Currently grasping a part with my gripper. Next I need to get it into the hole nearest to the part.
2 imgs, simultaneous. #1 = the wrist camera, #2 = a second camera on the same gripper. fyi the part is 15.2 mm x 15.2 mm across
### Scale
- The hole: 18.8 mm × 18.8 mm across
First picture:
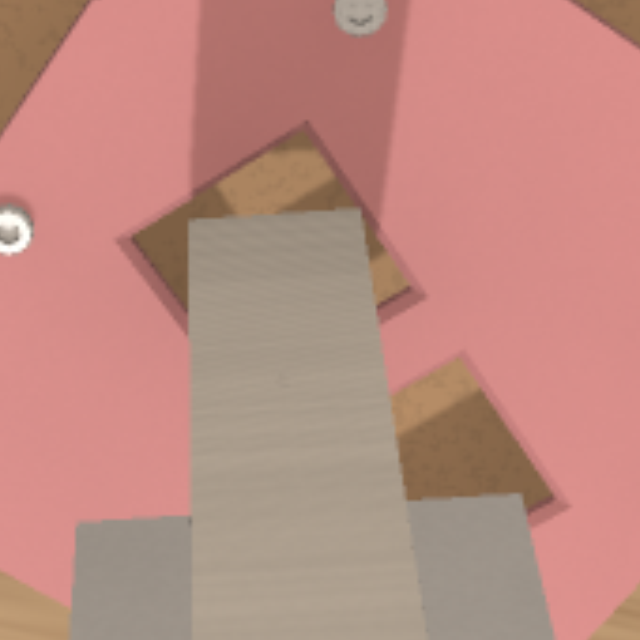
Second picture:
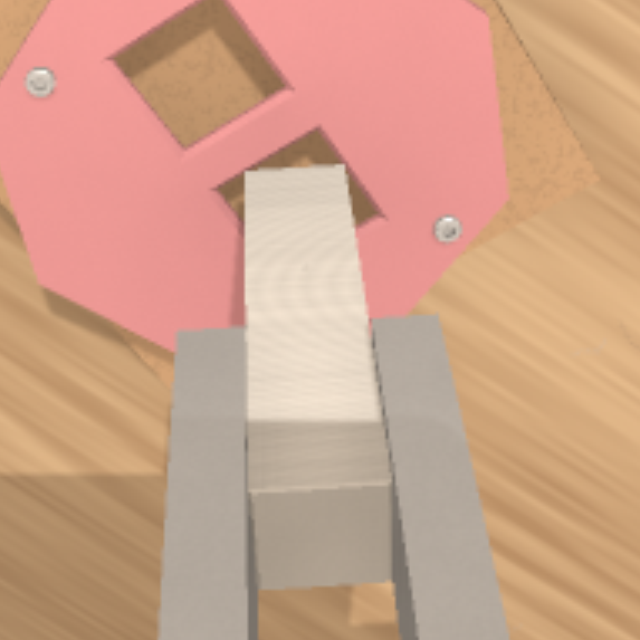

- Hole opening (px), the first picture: (272, 268)
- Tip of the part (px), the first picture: (278, 288)
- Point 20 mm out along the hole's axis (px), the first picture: (277, 372)
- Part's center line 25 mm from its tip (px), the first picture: (290, 435)
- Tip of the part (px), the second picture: (296, 210)
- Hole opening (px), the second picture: (299, 206)
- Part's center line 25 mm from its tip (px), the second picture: (303, 298)
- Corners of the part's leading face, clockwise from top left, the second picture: (243, 169), (344, 163), (347, 249), (250, 255)
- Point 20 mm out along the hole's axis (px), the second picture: (306, 278)
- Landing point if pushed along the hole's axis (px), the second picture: (295, 202)
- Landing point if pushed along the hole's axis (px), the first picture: (277, 276)
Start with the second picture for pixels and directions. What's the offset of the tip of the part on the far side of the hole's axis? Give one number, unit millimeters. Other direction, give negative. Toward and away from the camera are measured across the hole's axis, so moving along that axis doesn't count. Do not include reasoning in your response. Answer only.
-1
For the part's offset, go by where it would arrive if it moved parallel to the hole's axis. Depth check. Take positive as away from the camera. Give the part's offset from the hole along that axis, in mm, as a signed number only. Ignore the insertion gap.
-1
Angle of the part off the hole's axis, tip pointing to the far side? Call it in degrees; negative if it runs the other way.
2
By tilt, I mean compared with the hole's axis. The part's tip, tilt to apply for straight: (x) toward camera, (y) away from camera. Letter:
x
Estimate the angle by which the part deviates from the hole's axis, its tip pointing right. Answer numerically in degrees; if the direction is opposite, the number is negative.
1
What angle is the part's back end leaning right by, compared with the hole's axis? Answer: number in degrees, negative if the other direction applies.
-1
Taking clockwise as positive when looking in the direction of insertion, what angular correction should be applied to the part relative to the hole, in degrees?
-30°
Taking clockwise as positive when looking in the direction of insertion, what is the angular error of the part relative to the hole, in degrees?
30°
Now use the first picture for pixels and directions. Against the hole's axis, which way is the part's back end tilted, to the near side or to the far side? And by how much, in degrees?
2° to the far side
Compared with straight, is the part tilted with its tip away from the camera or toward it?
It's tilted with its tip toward the camera.
